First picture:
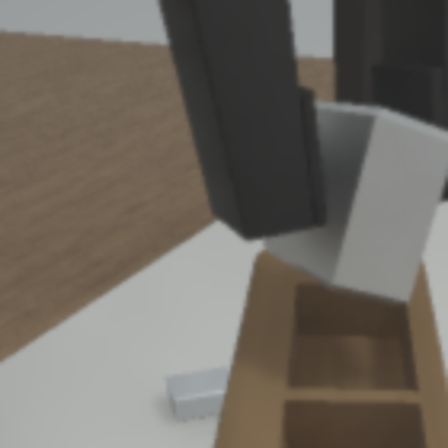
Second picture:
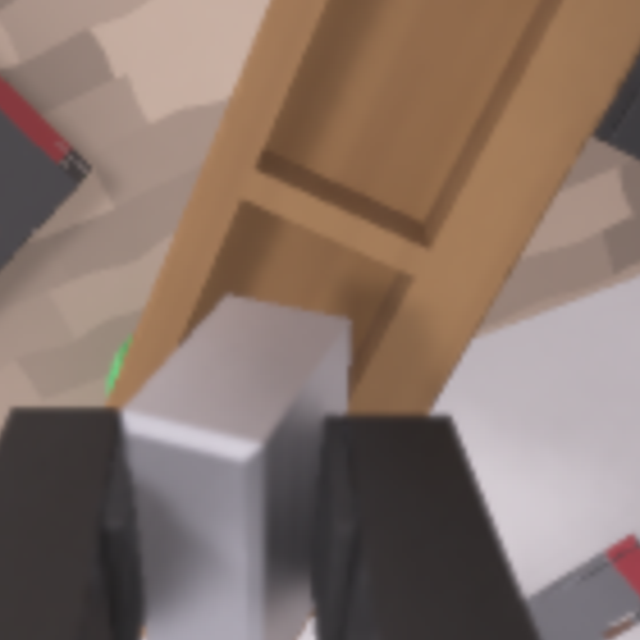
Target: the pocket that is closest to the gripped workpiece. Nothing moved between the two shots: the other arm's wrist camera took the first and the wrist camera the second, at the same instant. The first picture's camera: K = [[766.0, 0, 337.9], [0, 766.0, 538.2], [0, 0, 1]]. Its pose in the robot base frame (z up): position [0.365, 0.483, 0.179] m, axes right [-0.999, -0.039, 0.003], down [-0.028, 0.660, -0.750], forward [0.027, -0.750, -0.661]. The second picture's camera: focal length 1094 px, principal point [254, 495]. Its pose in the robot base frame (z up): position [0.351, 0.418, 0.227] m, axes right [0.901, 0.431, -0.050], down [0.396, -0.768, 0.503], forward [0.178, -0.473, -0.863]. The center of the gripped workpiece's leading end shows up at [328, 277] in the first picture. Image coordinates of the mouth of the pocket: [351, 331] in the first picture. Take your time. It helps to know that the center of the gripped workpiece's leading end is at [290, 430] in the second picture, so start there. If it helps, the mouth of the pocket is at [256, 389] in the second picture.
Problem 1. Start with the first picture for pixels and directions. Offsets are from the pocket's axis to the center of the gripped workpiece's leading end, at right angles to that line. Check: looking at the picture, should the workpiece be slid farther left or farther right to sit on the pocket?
Farther right
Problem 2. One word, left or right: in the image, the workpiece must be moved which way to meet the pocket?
right
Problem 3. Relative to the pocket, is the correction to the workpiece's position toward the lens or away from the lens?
Away from the lens
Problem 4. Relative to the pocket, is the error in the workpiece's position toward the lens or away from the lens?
Toward the lens
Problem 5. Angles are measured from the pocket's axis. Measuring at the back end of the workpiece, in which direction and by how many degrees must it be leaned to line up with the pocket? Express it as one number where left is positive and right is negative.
+14°
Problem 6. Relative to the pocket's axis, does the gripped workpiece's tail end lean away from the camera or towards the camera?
Away
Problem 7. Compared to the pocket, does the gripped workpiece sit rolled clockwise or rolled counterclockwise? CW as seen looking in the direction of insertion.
Counterclockwise
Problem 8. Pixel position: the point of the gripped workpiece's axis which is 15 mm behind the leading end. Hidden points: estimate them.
[357, 166]
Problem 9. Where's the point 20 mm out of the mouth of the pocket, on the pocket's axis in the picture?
[356, 194]
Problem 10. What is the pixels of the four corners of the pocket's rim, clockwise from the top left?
[296, 283], [404, 285], [419, 391], [285, 388]
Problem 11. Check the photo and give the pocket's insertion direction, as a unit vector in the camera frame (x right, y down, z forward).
[-0.02, 0.75, 0.67]
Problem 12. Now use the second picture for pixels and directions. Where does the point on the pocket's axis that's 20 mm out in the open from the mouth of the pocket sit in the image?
[242, 483]
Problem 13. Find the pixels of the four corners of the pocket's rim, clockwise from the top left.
[241, 198], [415, 277], [269, 550], [116, 487]
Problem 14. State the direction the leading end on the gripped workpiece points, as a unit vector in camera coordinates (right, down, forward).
[0.40, -0.58, 0.71]
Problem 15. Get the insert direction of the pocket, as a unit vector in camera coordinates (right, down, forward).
[0.06, -0.49, 0.87]
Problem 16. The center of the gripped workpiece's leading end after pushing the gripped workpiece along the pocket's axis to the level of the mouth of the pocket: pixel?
[293, 392]
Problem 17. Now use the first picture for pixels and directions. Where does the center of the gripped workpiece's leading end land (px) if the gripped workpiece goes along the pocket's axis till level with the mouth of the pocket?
[327, 334]
